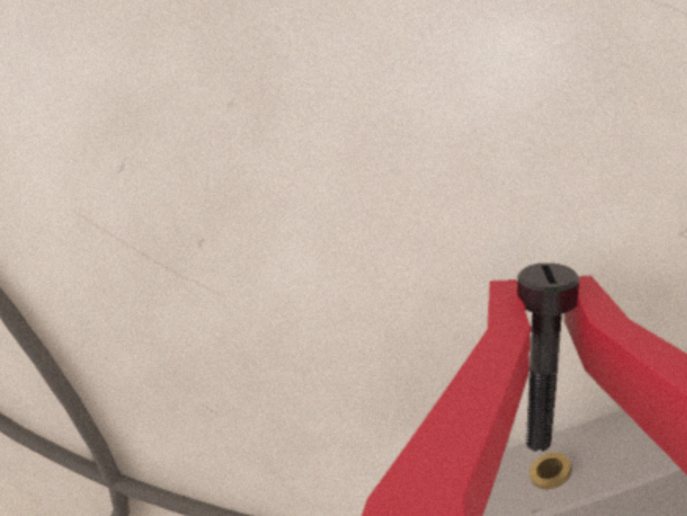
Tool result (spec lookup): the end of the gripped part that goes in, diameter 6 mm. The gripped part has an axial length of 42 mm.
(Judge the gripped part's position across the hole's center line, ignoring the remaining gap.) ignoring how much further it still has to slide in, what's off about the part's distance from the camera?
it's too far
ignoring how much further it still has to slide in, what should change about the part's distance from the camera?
make it closer
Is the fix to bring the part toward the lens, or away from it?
Toward the lens, 1 mm.
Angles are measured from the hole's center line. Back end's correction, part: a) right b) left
b
